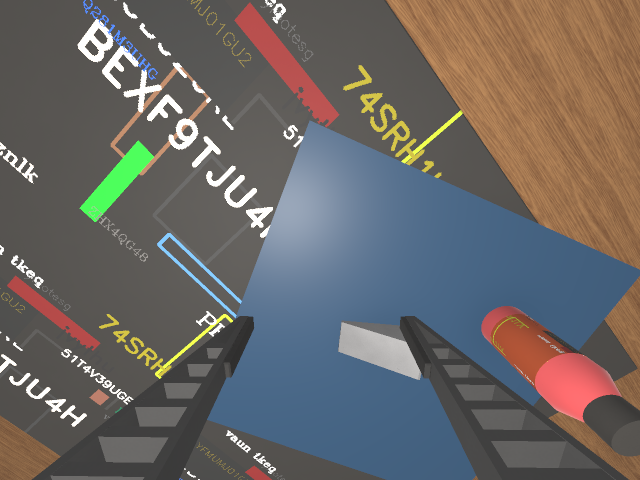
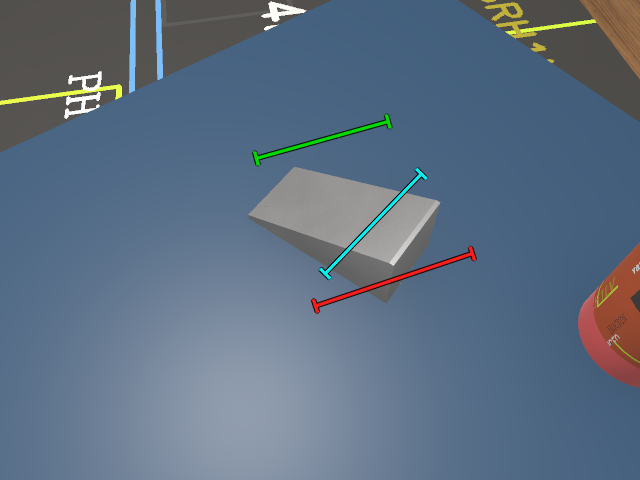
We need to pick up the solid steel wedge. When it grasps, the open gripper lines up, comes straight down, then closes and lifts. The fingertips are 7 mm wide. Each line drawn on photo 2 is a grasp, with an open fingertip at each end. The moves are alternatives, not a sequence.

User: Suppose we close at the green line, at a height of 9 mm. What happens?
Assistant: The fingers miss it, and close on air.

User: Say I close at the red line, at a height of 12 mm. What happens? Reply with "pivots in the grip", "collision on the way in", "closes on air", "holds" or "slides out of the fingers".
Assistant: slides out of the fingers
